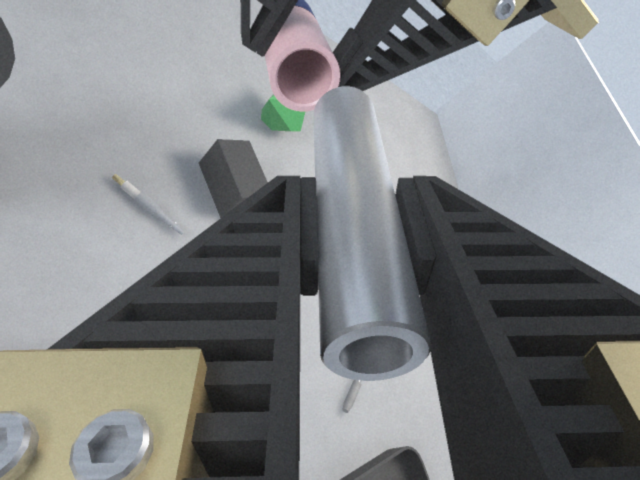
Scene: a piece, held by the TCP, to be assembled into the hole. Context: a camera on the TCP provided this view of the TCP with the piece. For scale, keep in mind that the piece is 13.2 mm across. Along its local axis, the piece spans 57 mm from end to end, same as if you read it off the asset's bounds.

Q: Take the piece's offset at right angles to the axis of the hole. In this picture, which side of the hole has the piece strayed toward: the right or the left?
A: It has strayed toward the right.
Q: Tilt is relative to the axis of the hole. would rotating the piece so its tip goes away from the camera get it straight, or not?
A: no
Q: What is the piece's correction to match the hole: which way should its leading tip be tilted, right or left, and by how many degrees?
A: Left, 8 degrees
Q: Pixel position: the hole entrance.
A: (305, 78)
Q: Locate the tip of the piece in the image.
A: (343, 116)
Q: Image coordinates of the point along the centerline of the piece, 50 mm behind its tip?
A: (369, 304)
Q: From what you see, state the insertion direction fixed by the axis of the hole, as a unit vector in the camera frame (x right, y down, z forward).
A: [-0.17, -0.69, 0.70]
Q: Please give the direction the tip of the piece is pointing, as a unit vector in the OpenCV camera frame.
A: [-0.03, -0.70, 0.71]
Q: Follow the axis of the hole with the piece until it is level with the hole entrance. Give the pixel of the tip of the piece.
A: (326, 74)
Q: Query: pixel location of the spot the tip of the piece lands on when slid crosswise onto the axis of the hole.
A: (319, 121)
